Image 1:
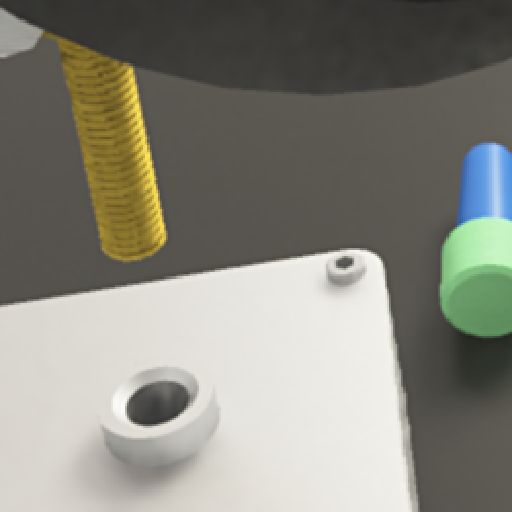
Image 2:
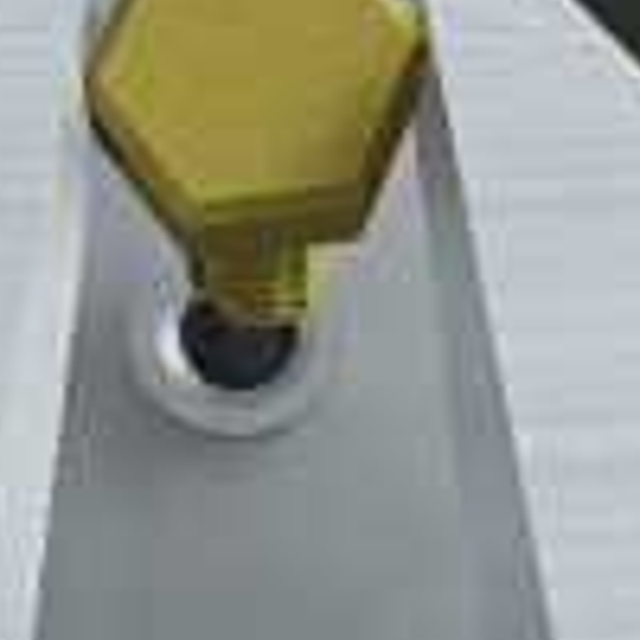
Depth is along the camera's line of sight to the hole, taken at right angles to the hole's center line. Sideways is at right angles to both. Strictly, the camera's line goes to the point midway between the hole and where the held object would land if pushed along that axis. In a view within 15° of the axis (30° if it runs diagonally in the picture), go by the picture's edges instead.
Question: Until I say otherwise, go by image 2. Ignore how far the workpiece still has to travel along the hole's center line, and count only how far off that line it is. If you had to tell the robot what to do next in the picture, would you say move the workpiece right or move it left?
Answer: I'd say move it left.
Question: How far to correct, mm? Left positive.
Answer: 2.4 mm
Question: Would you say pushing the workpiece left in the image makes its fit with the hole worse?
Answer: No
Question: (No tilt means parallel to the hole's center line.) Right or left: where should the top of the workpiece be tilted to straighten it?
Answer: left
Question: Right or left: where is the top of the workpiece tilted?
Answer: right
